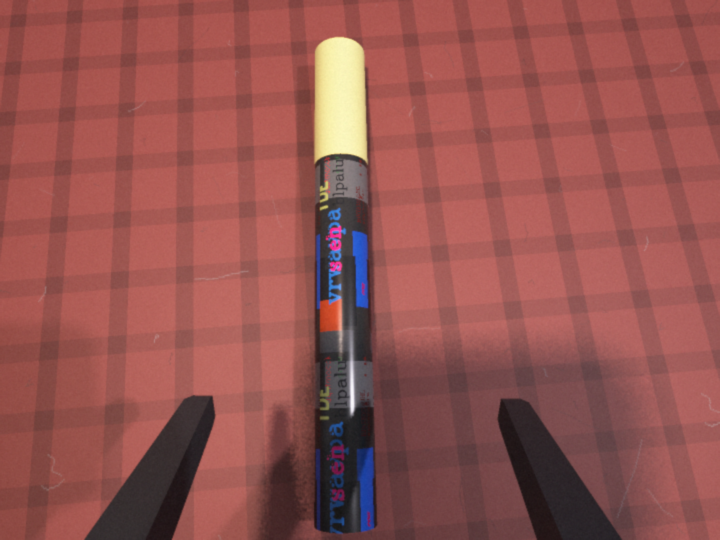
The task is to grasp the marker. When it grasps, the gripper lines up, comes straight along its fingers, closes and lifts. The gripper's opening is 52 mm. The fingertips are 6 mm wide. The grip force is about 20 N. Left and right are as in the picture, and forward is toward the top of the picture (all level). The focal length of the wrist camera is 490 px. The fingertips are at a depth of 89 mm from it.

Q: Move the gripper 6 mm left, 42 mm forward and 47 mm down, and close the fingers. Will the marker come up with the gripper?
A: Yes.

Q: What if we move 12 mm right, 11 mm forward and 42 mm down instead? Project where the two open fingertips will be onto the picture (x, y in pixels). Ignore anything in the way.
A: (304, 362) and (495, 364)

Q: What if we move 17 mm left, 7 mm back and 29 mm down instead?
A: (173, 437) and (394, 439)

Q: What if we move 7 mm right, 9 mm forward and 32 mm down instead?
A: (280, 367) and (488, 369)

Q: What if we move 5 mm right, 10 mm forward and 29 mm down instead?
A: (270, 364) and (482, 366)

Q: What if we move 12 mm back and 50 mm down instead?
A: (261, 449) and (451, 451)
